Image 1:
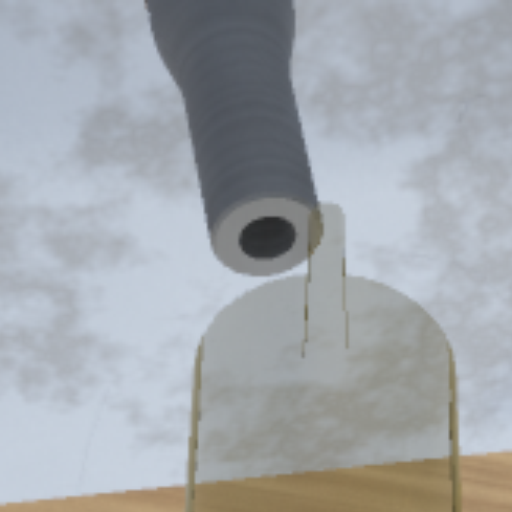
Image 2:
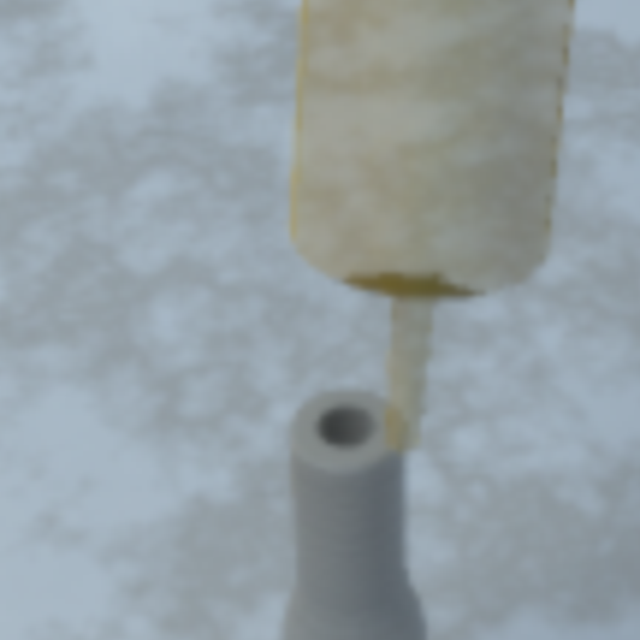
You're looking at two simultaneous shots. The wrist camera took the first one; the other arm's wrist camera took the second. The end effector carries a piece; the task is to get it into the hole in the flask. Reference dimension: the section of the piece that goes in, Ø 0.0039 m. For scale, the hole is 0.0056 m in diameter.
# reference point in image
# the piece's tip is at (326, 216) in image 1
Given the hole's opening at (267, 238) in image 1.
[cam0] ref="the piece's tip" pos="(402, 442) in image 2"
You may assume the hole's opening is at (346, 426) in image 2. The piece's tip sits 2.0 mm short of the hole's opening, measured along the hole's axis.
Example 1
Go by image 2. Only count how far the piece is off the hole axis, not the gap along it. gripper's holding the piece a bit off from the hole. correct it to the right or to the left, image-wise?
to the left
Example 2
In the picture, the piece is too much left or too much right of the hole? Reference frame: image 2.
Too much right
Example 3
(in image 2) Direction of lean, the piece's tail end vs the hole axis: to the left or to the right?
right
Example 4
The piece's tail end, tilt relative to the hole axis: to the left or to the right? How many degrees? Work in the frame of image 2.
5° right
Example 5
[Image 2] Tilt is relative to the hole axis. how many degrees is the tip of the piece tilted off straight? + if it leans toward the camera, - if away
+12°
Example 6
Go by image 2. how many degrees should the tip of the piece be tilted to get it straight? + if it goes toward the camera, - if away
-12°
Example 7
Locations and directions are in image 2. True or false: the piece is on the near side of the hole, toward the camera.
True
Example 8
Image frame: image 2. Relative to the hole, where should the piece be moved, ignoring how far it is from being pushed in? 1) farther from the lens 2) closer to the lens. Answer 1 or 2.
1
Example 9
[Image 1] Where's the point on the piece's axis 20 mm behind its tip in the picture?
(325, 367)
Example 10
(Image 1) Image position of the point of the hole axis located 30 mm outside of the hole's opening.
(319, 494)
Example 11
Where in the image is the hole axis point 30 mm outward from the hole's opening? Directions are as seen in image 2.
(336, 174)
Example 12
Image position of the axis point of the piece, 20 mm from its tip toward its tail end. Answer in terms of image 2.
(417, 250)
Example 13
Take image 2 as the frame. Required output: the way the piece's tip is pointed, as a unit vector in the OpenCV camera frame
[-0.06, 0.92, 0.38]
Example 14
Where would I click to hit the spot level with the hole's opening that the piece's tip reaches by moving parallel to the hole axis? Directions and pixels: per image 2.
(402, 458)
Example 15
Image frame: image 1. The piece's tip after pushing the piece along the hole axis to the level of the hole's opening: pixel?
(323, 200)
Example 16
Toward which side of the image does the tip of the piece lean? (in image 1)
Right
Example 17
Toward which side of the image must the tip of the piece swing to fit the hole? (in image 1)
Left
